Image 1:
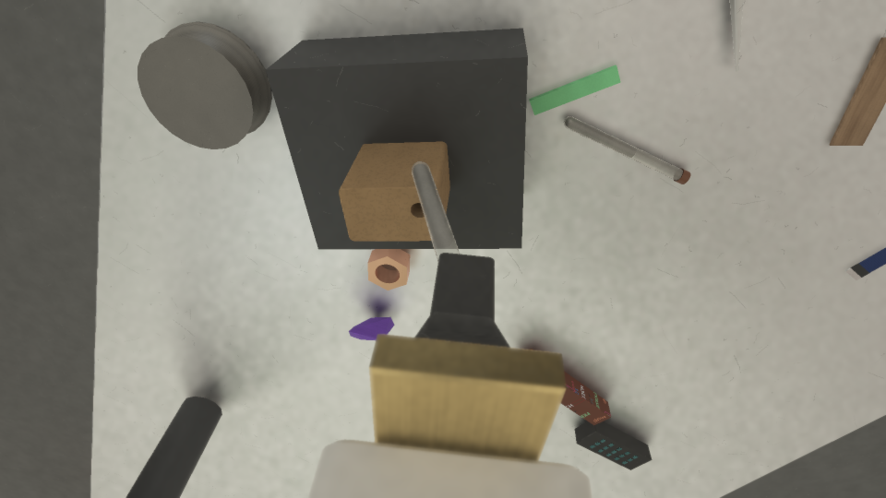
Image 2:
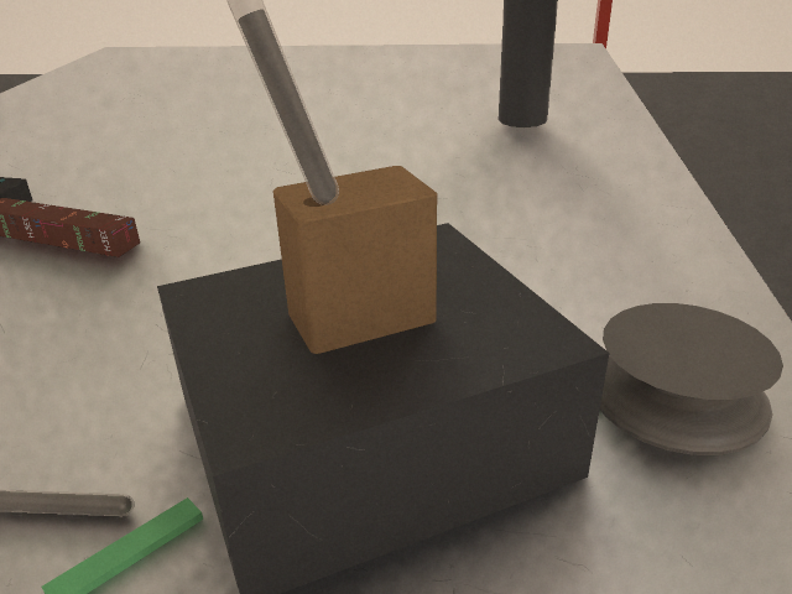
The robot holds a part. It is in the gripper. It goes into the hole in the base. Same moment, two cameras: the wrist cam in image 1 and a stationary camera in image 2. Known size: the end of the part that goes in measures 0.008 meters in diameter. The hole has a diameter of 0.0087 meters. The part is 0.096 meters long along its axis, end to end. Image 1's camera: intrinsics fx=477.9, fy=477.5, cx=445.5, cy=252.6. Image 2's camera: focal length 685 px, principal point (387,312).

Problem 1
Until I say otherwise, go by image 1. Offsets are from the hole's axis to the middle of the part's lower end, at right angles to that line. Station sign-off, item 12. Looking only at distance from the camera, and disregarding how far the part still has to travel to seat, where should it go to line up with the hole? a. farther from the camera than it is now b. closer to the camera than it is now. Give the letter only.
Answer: a
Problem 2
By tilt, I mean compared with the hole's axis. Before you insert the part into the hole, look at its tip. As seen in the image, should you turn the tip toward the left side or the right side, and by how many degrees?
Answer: The right side, 17 degrees
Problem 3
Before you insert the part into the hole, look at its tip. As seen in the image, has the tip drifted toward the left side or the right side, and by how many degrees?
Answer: The left side, 17 degrees
